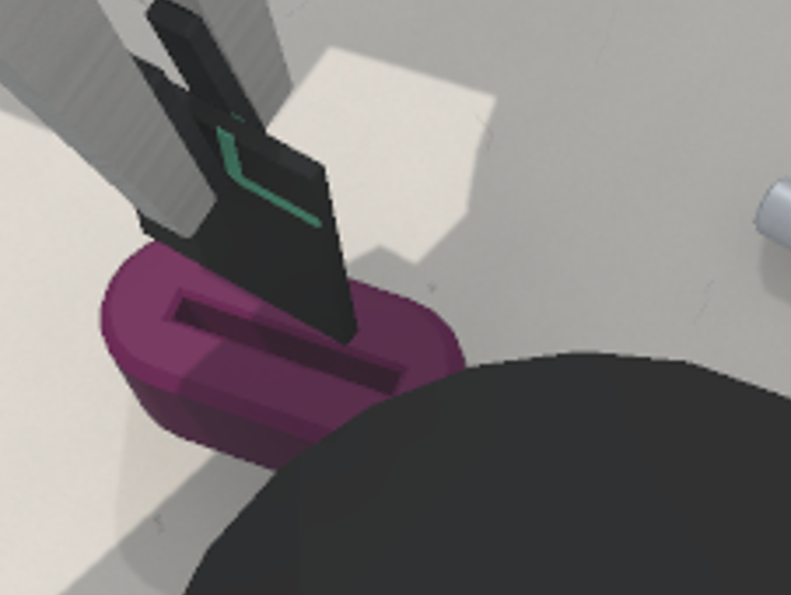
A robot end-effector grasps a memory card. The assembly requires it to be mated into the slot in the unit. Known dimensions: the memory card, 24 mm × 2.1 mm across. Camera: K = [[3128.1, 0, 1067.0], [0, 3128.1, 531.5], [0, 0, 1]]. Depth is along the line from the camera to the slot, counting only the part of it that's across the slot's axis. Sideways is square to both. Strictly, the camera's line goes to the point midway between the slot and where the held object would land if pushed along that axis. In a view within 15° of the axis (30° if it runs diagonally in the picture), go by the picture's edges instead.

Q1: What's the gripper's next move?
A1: Swing the memory card's top 5 degrees left, pivoting on its bottom. Roll it 9 degrees counterclockwise, as seen from its top. Move the memory card 2.0 mm to the near side. Then guide it straight in.
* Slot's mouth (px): (285, 343)
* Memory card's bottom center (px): (250, 282)
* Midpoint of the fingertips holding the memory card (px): (223, 157)
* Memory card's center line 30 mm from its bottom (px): (208, 122)
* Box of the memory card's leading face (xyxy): [143, 218, 358, 347]
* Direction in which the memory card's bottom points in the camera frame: [-0.11, 0.41, 0.90]
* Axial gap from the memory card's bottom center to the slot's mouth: 10.7 mm
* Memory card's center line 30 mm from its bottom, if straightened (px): (178, 134)
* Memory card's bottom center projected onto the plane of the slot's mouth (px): (273, 329)
